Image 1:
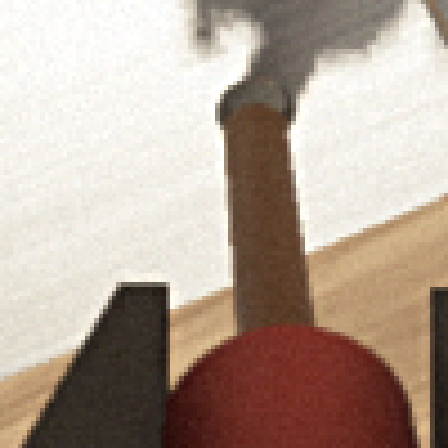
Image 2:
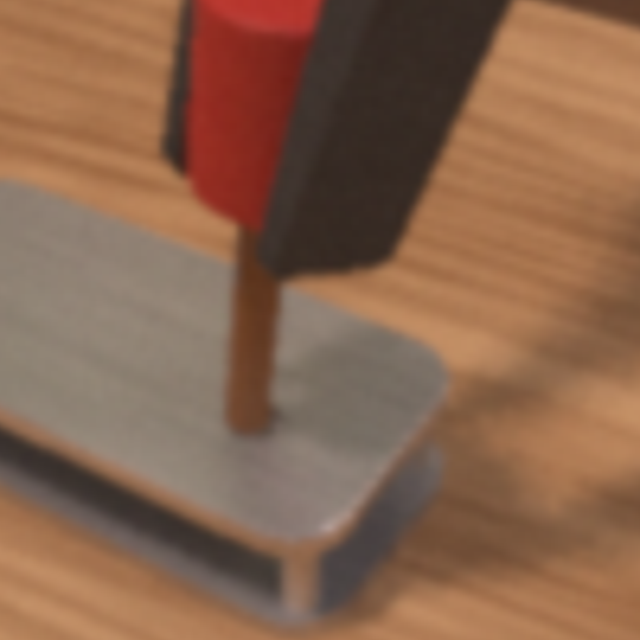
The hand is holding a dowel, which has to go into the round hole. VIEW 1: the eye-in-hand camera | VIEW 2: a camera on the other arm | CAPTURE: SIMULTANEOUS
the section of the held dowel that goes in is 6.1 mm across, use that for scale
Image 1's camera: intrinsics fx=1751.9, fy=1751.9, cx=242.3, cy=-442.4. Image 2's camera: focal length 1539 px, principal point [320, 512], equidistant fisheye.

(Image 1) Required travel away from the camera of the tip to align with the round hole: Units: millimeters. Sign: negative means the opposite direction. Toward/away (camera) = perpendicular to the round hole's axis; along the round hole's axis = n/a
-1.3
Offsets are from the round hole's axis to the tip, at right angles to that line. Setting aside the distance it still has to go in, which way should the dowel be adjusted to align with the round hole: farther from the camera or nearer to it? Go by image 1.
Nearer
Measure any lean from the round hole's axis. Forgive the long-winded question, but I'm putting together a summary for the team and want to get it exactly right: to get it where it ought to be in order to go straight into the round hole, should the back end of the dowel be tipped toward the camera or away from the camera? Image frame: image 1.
Away
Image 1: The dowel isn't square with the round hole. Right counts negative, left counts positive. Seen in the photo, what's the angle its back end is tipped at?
-4°
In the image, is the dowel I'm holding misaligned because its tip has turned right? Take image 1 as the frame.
No
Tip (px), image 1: [255, 134]
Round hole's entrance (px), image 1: [255, 113]
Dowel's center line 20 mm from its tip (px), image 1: [269, 266]
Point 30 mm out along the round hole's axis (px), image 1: [244, 343]
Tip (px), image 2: [246, 416]
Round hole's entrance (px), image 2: [255, 419]
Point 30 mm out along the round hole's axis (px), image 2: [245, 241]
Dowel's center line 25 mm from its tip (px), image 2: [258, 274]
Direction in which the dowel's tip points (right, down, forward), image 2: [-0.09, 0.63, 0.78]
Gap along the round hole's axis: 1.3 mm
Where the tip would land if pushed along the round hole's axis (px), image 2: [246, 423]
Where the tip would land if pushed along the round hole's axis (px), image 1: [256, 125]
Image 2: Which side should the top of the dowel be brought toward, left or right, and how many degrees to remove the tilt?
Left, 6°
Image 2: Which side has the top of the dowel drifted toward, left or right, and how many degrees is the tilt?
Right, 6°
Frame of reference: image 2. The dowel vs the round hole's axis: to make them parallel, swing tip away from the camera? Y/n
No
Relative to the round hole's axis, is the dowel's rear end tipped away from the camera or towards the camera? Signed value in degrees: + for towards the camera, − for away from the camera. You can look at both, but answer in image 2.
+2
